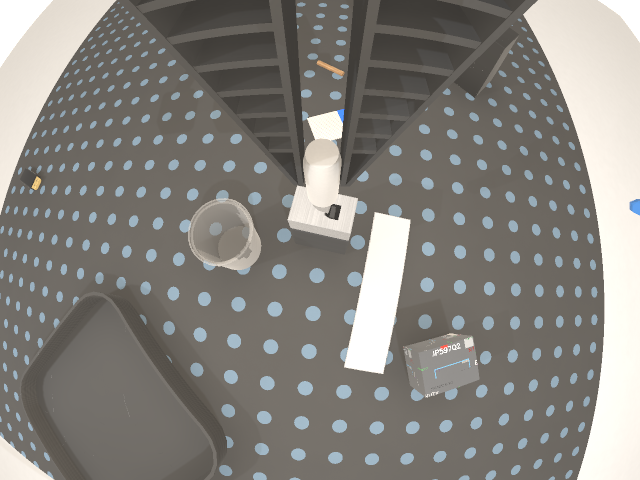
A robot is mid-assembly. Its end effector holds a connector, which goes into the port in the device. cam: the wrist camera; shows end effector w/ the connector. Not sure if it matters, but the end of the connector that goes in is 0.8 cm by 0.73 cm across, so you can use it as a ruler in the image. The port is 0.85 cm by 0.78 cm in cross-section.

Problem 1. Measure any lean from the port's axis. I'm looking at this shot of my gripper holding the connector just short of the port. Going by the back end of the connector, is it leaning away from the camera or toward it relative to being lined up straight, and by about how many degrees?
Toward the camera, 2°
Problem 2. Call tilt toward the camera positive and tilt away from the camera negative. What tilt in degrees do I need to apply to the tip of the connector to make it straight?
+2°
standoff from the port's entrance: 28.9 mm
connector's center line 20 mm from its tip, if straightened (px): [322, 183]
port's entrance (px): [332, 211]
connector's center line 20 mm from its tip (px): [322, 185]
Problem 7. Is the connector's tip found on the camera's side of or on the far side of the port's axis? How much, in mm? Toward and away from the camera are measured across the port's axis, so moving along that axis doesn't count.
6.6 mm to the camera's side
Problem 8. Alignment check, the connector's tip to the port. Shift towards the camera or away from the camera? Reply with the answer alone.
away
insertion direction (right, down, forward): [0.01, 0.24, 0.97]
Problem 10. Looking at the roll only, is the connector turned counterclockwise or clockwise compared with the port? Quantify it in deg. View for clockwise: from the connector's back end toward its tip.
6° clockwise
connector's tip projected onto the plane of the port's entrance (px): [323, 222]
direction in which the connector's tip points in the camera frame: [0.02, 0.20, 0.98]
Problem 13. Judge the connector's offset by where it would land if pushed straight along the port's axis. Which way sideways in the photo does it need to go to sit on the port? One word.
right
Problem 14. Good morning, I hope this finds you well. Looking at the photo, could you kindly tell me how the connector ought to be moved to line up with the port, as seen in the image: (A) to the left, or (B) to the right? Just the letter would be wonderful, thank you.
B
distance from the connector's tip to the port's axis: 8.1 mm
